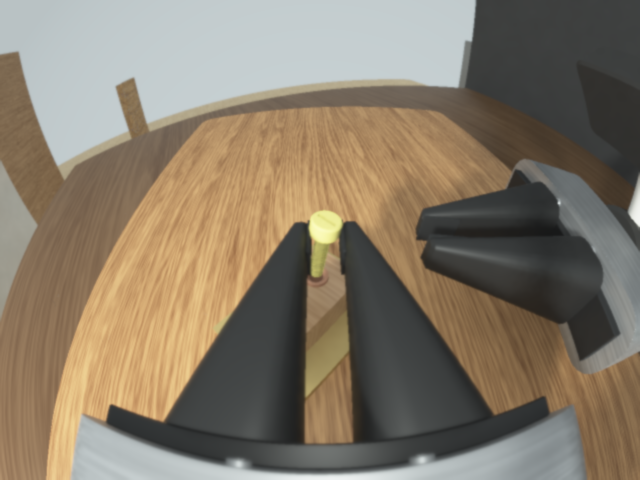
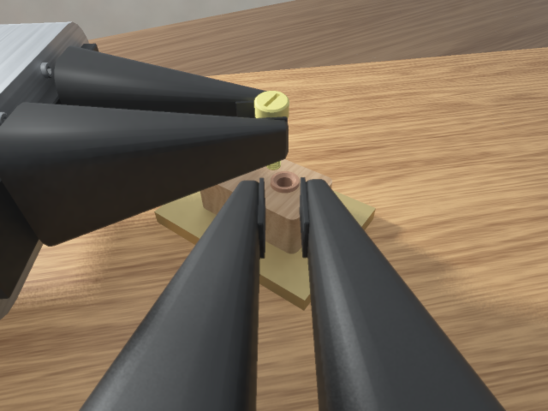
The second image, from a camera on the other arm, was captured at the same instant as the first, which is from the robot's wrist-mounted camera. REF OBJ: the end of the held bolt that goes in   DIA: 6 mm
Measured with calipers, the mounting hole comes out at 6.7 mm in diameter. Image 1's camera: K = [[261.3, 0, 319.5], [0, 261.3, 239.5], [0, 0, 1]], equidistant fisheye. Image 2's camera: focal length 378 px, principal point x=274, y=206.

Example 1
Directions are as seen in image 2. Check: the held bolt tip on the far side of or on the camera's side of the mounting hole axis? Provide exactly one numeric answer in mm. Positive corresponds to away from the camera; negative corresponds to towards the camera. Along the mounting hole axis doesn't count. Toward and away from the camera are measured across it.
-0.6

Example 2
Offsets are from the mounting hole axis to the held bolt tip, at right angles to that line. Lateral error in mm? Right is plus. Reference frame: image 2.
-4.5 mm

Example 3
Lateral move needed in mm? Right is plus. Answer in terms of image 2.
4.5 mm

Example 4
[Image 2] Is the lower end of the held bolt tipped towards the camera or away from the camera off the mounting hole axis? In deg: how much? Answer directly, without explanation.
9° away

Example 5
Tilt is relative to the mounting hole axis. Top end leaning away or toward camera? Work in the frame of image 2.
toward
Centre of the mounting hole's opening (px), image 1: x=316, y=274
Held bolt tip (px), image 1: x=316, y=272
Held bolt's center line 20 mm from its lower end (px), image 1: x=322, y=240
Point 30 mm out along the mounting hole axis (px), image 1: x=313, y=227
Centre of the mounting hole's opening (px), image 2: x=284, y=179
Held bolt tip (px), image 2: x=273, y=165
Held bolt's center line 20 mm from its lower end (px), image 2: x=272, y=124
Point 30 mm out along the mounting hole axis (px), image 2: x=284, y=113
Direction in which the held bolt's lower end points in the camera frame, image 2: [0.01, 0.62, 0.79]
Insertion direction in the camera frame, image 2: [0.02, 0.73, 0.68]
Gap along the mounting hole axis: 7.9 mm
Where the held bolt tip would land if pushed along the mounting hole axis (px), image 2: x=273, y=181
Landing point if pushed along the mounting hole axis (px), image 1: x=316, y=282

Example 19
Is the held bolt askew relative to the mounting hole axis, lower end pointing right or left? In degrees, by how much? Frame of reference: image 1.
9° left

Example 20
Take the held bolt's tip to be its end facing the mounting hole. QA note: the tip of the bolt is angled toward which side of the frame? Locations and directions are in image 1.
Left

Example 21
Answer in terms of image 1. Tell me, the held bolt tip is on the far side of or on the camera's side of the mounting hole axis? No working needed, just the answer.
Camera's side

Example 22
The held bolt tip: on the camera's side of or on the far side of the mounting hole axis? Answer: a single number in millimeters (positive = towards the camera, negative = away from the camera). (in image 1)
4.5
